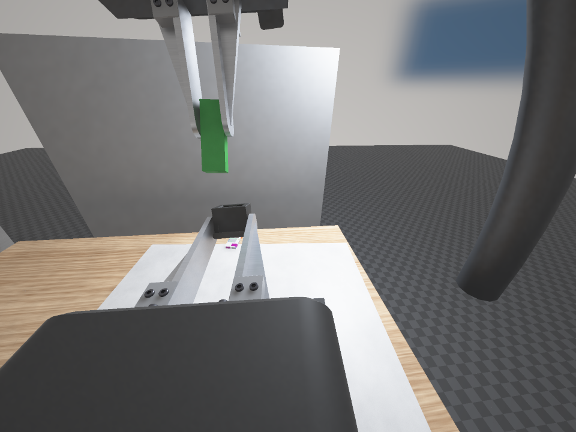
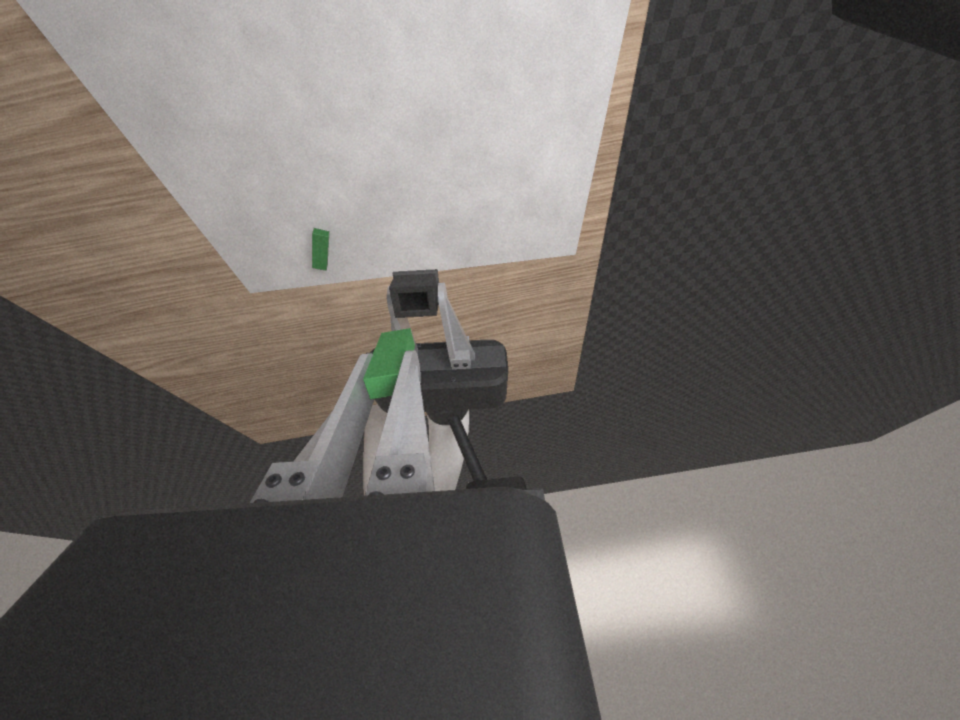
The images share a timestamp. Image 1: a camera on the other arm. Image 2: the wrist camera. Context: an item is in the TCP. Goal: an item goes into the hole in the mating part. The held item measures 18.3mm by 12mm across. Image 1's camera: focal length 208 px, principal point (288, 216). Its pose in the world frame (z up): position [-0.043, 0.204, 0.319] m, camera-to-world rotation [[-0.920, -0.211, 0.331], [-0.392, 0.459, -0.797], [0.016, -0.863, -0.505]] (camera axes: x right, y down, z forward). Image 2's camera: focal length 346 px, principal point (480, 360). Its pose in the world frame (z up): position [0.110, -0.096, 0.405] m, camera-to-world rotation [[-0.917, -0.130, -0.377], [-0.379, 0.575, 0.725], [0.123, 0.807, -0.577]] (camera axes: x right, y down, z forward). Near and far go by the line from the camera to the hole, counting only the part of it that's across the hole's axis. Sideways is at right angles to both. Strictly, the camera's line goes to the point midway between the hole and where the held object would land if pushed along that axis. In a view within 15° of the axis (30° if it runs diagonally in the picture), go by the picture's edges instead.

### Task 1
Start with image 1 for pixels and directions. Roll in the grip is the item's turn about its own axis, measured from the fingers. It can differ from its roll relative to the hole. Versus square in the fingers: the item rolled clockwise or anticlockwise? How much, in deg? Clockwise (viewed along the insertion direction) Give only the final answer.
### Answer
Anticlockwise, 3.8°
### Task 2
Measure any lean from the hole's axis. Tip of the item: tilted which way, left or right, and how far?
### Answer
5.5° to the left
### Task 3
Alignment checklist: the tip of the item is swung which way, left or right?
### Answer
left
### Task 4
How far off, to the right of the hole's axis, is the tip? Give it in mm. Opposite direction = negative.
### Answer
-9.8
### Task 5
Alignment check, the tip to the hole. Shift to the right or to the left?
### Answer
Right
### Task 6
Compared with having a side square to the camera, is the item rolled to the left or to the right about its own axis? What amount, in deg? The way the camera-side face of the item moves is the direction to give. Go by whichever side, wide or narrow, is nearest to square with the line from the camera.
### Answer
Left, 14.0°
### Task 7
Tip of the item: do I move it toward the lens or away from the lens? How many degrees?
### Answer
Away from the lens, 4.8°
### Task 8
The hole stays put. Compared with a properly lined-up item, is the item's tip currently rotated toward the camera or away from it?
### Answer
The tip is rotated 4.8° toward the camera.
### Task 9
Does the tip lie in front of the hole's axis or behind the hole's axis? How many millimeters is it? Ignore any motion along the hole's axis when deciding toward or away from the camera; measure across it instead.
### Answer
In front, 7.8 mm
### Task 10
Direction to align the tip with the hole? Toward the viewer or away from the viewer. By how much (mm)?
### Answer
Away, 7.8 mm
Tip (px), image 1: (215, 172)
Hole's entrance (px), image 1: (231, 205)
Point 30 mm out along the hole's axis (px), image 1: (227, 171)
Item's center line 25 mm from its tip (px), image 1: (214, 141)
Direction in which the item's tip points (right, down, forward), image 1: [0.00, 1.00, 0.08]
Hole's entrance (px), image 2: (413, 302)
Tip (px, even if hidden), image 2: (398, 338)
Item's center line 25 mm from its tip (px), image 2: (393, 357)
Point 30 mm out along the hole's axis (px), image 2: (406, 323)
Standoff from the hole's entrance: 29.9 mm
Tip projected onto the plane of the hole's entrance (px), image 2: (405, 316)
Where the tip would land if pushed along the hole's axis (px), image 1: (220, 207)
